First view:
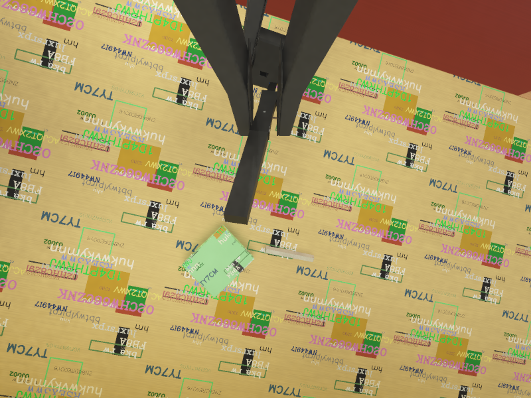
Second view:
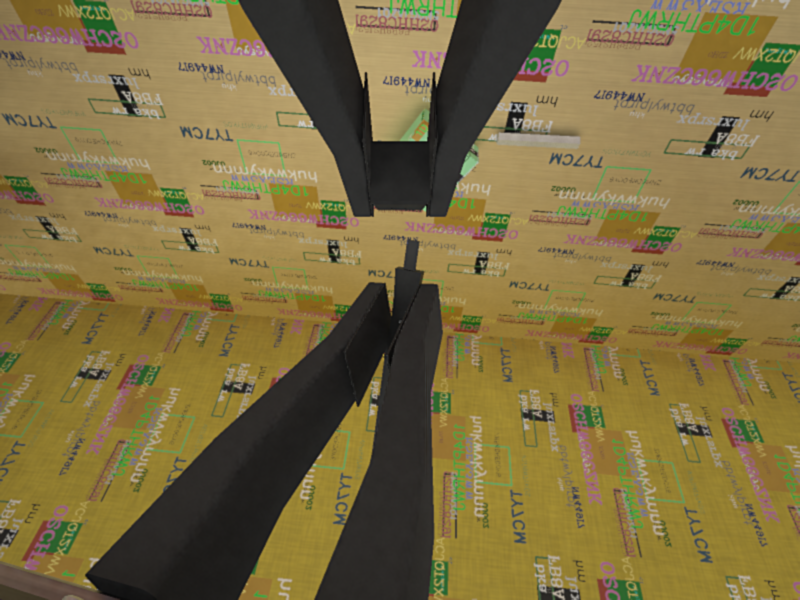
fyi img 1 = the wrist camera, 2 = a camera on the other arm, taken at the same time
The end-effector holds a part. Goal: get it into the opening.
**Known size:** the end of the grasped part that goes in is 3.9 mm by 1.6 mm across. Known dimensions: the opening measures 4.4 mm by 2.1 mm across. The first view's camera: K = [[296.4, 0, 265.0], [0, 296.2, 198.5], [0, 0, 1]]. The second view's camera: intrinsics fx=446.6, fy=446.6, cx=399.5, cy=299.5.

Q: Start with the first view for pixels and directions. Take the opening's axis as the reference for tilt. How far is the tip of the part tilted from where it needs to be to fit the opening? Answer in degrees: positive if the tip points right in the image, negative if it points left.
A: +9.6°
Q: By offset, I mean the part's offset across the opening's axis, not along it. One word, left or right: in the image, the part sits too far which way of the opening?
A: right
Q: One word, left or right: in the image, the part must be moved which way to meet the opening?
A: left
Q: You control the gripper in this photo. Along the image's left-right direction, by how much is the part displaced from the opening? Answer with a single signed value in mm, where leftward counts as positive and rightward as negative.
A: -5 mm
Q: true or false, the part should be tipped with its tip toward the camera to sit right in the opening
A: false
